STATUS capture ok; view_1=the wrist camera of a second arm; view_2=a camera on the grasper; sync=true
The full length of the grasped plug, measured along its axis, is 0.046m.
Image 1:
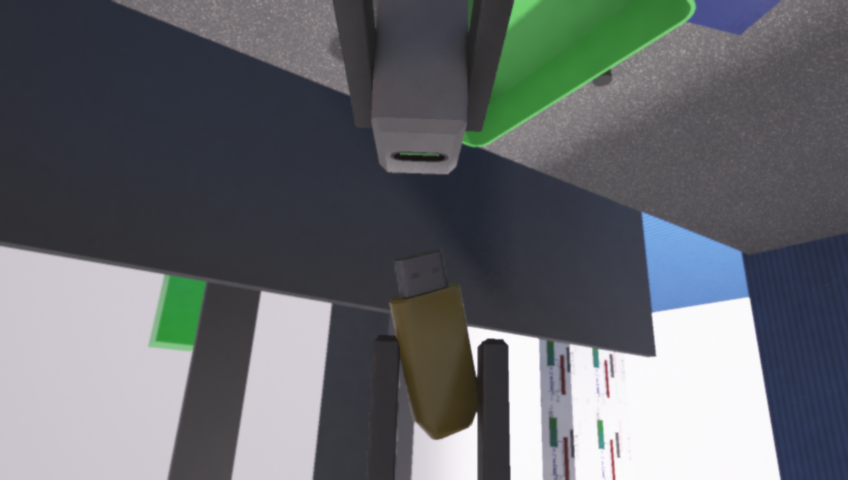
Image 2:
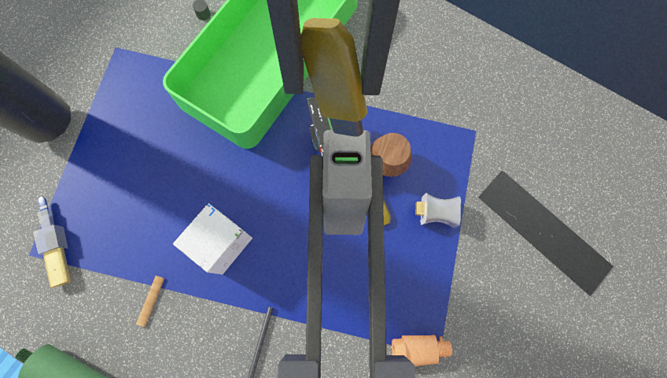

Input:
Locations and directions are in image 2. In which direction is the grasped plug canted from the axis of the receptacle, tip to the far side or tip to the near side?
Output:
near side

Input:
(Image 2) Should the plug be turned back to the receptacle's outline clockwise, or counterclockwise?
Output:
counterclockwise

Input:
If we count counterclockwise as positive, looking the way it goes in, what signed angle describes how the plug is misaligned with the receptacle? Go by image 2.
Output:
-22.1°

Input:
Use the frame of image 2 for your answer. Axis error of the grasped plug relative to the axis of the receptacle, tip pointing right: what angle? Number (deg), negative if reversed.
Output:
13.7

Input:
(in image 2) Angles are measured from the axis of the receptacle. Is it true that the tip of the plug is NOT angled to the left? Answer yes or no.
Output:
yes

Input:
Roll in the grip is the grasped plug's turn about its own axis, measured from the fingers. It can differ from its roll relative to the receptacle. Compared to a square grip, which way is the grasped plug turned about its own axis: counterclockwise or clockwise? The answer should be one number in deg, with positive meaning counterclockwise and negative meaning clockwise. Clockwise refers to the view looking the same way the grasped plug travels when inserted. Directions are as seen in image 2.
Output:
-23.8

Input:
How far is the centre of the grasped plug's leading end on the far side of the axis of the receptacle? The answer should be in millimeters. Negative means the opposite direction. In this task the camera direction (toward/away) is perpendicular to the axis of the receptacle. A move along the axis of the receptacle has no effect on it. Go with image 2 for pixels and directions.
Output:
-1.6

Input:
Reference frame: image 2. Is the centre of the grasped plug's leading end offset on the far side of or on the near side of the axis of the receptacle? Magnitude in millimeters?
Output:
1.6 mm to the near side

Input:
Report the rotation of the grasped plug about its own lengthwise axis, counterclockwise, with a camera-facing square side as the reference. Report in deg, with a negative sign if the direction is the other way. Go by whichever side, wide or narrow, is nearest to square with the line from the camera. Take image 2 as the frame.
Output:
-32.3
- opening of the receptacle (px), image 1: [419, 157]
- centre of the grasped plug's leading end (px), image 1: [417, 254]
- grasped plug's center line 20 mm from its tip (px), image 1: [432, 332]
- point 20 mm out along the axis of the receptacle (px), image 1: [417, 232]
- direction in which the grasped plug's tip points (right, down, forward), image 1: [-0.18, -0.98, -0.09]
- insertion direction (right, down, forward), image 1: [0.03, -0.98, 0.18]
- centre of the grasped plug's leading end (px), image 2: [348, 131]
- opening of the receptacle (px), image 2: [346, 158]
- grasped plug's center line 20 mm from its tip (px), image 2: [338, 90]
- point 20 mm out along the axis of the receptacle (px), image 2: [348, 135]
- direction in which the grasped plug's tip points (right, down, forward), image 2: [0.21, 0.61, 0.76]
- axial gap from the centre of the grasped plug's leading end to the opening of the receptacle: 25.8 mm
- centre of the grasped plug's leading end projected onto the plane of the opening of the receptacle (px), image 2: [345, 161]
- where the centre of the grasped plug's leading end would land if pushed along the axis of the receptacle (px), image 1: [420, 155]

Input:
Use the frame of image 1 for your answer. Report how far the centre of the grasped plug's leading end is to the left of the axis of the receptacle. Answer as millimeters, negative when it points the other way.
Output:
-0.4
